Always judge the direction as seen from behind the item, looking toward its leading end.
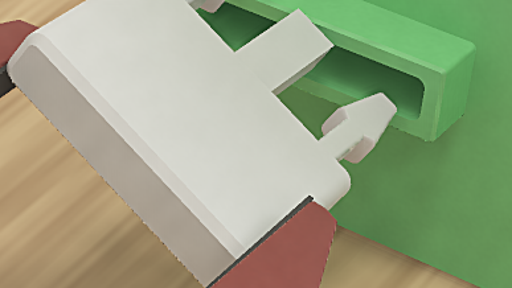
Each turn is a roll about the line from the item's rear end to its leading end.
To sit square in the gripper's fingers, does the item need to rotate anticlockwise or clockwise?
Anticlockwise
